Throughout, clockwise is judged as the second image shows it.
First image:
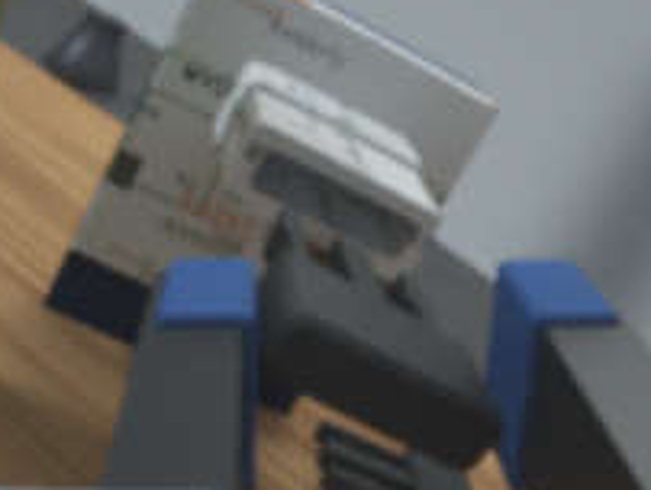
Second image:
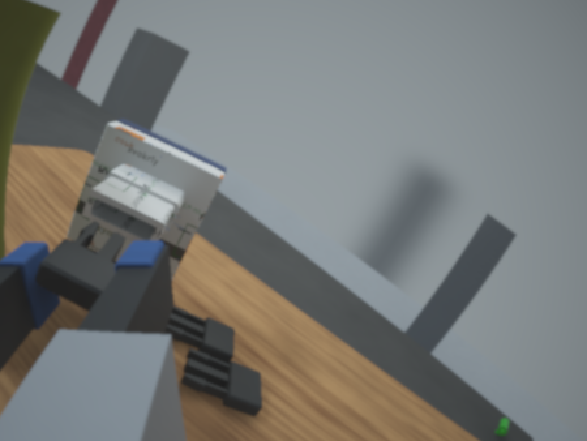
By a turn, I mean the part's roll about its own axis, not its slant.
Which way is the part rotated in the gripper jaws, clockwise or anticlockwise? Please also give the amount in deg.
clockwise, 31°
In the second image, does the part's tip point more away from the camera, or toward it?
away
